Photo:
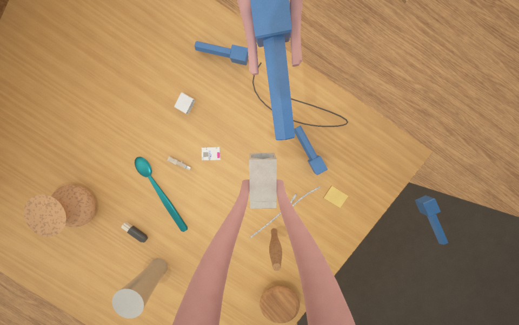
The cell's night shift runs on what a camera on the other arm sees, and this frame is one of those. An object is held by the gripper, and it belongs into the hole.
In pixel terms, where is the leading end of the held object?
[285, 138]

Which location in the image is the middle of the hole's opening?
[262, 155]

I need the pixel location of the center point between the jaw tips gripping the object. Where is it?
[274, 69]

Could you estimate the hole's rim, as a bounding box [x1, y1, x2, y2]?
[251, 153, 273, 158]

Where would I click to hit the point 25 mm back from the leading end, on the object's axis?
[280, 101]

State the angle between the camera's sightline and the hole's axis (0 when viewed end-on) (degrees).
77

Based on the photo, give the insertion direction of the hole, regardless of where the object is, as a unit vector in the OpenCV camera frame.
[0.01, 0.97, 0.26]

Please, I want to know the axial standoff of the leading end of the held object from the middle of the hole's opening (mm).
10.8

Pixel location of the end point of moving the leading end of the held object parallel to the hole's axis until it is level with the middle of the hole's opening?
[284, 153]

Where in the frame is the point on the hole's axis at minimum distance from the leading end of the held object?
[262, 139]

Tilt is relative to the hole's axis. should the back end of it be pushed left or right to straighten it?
right

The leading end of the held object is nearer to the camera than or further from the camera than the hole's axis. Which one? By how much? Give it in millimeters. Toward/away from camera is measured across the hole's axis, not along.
Hard to tell from this view: somewhere between 2.0 mm further and 15.0 mm further. A closer look or another angle would help.

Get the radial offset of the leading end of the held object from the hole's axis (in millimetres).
16.7
